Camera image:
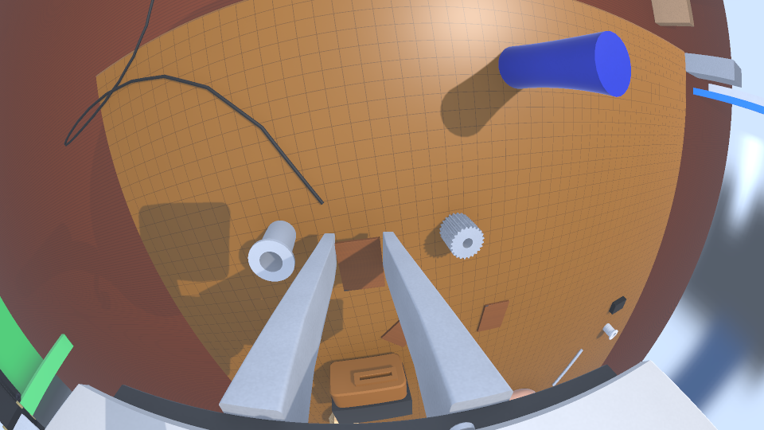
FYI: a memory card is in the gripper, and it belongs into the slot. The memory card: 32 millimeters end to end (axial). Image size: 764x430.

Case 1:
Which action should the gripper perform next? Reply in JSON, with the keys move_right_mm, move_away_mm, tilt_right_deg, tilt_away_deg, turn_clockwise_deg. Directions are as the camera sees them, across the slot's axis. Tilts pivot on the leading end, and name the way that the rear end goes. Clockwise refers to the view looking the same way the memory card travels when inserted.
{"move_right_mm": -3.6, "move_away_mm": -2.3, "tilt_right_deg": 0, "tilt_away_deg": 0, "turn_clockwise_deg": -3}
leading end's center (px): (364, 288)
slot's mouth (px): (375, 375)
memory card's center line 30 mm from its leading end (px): (357, 243)
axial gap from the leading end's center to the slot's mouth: 8.94 cm
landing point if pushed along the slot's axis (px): (379, 372)
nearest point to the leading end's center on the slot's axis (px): (358, 291)
